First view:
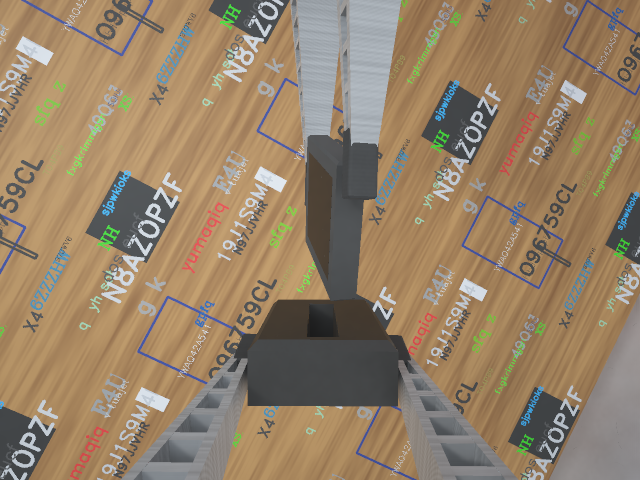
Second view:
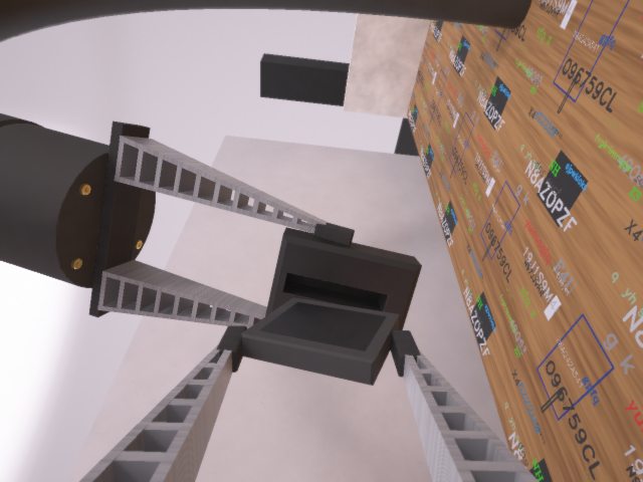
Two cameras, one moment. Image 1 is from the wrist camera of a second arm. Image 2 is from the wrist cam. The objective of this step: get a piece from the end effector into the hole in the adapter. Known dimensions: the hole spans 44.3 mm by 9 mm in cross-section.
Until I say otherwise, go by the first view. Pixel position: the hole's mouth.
[322, 317]
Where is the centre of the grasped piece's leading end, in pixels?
[327, 267]
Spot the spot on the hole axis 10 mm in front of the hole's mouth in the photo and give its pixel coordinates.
[322, 287]
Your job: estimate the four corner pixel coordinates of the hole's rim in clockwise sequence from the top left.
[310, 303], [333, 303], [339, 336], [306, 336]
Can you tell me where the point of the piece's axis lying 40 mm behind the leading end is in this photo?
[332, 149]
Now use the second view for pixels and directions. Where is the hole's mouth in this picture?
[335, 293]
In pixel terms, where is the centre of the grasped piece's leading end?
[344, 314]
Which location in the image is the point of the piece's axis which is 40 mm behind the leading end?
[303, 357]
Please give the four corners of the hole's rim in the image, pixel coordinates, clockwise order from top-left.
[287, 272], [388, 295], [382, 314], [283, 292]
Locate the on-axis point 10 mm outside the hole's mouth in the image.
[336, 302]
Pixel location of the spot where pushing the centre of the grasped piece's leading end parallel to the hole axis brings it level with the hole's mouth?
[342, 299]
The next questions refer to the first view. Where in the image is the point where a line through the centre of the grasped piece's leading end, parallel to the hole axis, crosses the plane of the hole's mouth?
[326, 315]
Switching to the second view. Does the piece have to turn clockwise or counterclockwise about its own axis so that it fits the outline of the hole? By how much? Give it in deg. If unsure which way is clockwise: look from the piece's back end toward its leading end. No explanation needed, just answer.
Clockwise, 12 degrees
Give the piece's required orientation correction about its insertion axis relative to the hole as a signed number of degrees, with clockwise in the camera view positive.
12°
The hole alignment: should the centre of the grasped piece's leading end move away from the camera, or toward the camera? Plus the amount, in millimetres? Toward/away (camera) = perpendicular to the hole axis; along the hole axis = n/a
Toward, 2.6 mm
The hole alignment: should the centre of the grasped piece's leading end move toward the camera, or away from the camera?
Toward
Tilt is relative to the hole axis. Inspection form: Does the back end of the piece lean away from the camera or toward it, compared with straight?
The back end leans 6° toward the camera.
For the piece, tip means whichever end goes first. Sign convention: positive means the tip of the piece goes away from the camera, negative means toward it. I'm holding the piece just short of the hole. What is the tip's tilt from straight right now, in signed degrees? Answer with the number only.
6
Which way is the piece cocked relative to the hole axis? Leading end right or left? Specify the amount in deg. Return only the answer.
Right, 20 degrees
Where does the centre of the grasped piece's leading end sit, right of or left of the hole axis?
Right
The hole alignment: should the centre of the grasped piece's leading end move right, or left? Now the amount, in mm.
Left, 2.5 mm
